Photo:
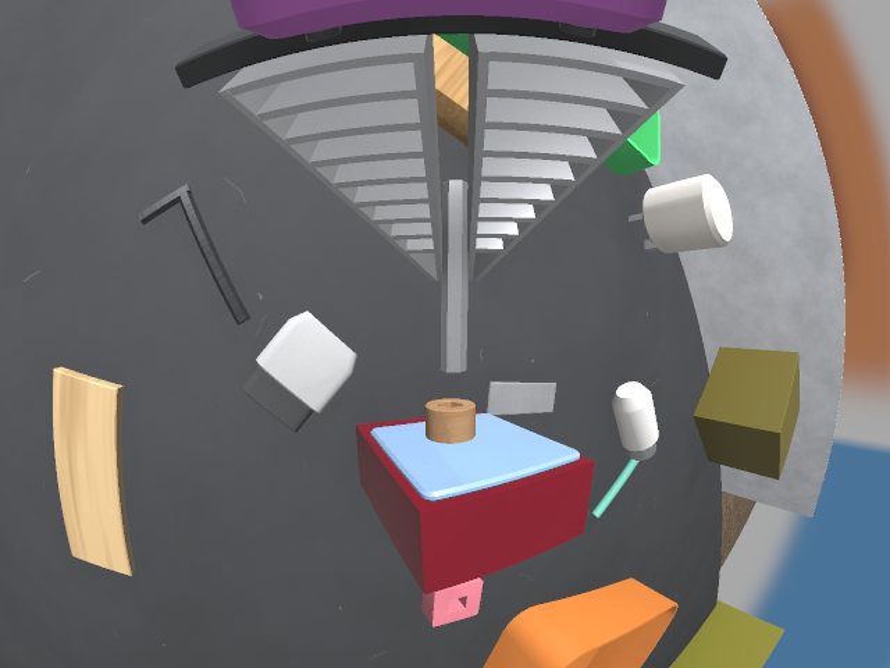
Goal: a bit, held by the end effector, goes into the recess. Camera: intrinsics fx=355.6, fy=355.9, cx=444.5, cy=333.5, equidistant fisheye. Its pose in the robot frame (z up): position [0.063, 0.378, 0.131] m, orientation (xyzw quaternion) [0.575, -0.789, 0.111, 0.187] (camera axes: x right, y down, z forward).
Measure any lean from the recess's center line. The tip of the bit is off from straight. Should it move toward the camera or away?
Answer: toward

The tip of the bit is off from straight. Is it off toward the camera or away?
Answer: away

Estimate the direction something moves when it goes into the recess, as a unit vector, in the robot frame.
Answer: [-0.96, 0.28, 0.00]

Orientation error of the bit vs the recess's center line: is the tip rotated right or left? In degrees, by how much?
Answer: 1 deg left

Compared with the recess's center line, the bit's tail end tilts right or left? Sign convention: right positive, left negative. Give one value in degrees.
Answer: 1

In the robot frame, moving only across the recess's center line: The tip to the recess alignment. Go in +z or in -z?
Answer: -z

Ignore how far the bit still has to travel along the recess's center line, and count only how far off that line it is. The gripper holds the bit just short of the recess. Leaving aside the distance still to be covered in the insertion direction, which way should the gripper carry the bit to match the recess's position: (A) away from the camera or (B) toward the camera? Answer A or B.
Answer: A

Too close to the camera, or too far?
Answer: Too close.

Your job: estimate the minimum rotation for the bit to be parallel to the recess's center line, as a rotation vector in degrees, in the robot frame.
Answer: [1, 3, 0]
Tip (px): (453, 371)
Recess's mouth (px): (450, 404)
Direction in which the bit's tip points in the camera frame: [-0.01, 0.99, 0.11]
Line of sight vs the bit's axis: 78 deg

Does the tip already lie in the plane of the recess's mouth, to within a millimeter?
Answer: No
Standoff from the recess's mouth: 10.9 mm
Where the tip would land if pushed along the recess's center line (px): (453, 406)
